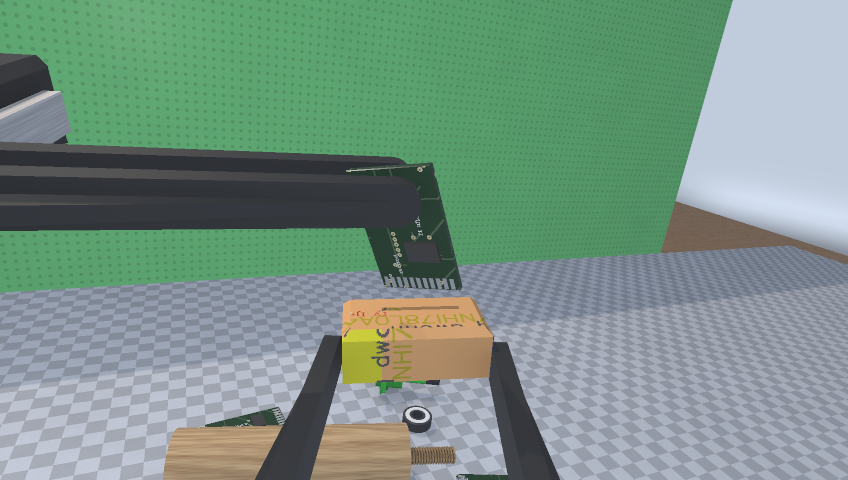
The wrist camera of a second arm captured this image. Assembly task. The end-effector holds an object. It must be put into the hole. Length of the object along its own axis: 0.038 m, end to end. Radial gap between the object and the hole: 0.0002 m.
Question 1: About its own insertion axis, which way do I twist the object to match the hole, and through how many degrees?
Counterclockwise, through 30 degrees.
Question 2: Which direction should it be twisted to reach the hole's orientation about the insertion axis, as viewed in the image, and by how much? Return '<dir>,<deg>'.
counterclockwise,30
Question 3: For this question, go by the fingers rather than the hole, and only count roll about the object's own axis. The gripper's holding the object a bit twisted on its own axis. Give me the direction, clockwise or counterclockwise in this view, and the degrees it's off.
Clockwise, 30°
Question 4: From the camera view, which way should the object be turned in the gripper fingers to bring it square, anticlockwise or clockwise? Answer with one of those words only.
anticlockwise
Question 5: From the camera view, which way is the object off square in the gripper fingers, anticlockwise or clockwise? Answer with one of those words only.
clockwise
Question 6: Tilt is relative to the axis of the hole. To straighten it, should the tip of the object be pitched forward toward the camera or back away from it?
The tip should be pitched forward toward the camera.
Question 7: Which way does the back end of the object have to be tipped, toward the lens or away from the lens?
Away from the lens
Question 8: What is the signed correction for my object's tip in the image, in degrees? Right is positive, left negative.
-15°
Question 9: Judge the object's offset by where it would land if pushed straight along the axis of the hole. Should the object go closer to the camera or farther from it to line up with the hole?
Farther
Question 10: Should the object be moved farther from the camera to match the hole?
Yes
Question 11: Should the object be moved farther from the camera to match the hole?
Yes
